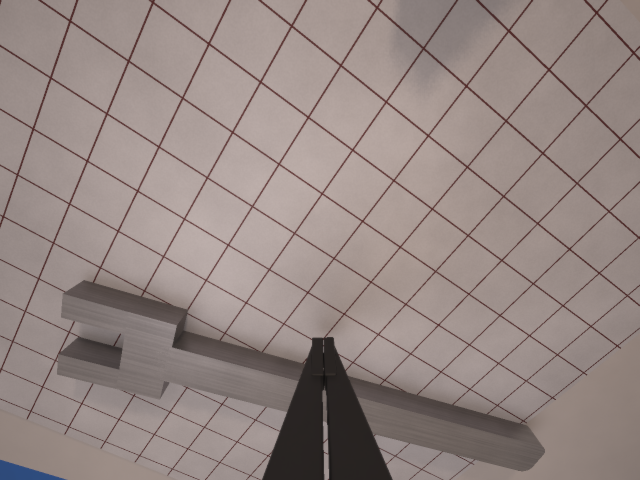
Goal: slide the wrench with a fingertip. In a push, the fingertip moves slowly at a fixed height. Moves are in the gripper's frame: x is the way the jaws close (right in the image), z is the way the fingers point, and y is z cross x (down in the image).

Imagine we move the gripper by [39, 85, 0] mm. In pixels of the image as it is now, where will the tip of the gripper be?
[385, 453]

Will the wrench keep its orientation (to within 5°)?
No
